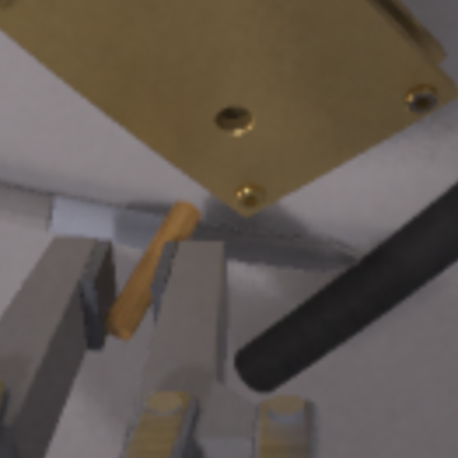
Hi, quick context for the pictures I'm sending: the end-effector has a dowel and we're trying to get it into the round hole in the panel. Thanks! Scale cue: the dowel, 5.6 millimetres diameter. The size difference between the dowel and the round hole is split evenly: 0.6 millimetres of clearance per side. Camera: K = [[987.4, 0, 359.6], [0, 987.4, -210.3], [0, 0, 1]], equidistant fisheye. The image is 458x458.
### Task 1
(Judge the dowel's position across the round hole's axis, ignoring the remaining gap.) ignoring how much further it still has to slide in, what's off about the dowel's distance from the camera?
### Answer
it's too far
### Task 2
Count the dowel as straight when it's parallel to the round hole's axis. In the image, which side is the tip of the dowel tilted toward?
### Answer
Right
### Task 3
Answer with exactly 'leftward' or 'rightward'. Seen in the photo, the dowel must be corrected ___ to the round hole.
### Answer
rightward
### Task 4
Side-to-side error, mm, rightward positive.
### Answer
-10 mm
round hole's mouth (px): [234, 120]
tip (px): [187, 210]
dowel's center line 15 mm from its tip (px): [152, 269]
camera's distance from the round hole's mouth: 18.2 cm
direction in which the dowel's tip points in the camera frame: [0.29, -0.42, 0.86]
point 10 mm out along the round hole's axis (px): [238, 161]
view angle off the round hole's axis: 46 degrees
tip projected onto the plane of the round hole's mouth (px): [185, 179]
